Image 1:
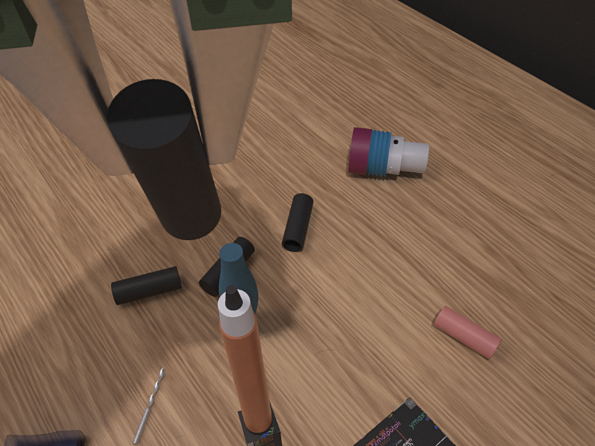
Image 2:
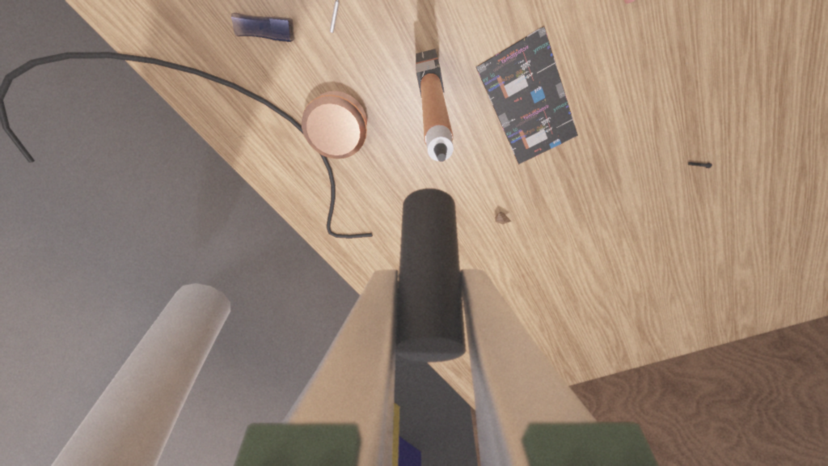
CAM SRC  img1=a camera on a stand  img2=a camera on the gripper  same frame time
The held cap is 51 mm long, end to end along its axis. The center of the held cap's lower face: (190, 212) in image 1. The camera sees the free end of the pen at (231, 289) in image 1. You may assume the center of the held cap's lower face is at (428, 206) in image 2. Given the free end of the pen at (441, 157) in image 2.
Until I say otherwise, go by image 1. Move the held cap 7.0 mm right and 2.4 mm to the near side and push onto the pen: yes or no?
No. Swing the held cap's tail end 3° right and 14° to the far side, pivoting on its leading end. Then make that move, and slide it straight on.
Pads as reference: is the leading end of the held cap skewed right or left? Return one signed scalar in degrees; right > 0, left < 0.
1
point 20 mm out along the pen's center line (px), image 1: (224, 256)
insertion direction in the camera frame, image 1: [0.02, 0.63, 0.77]
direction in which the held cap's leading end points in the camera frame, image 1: [0.00, 0.41, 0.91]
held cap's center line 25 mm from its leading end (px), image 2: (429, 267)
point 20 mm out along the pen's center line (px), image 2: (444, 179)
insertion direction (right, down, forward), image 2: [0.00, -0.60, 0.80]
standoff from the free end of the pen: 42.4 mm
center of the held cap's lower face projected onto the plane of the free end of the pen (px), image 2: (425, 155)
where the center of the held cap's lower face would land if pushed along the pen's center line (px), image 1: (210, 288)
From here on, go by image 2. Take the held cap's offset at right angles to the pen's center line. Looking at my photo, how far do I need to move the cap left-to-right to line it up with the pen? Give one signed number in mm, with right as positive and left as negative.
+7.0 mm
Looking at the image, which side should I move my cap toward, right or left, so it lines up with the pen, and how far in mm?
Right, 7.0 mm
